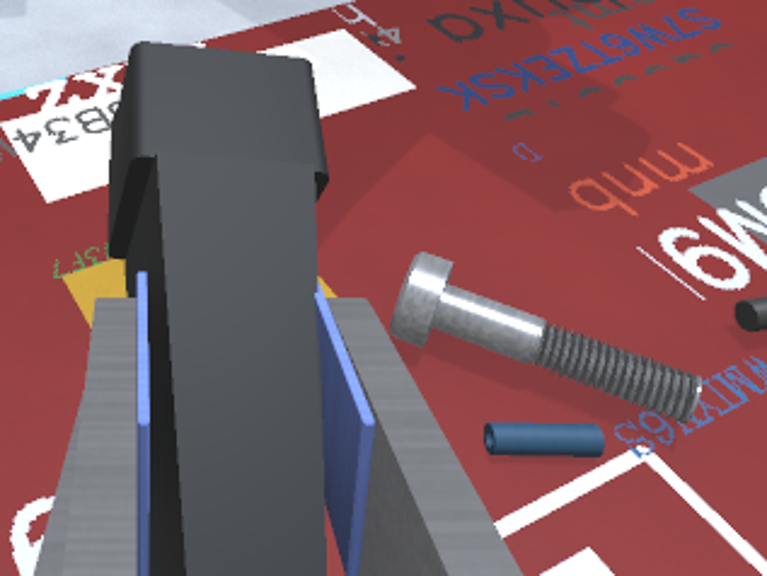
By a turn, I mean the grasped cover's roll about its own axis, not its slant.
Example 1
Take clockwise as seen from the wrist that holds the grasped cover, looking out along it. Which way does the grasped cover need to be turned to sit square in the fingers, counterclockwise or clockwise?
Counterclockwise
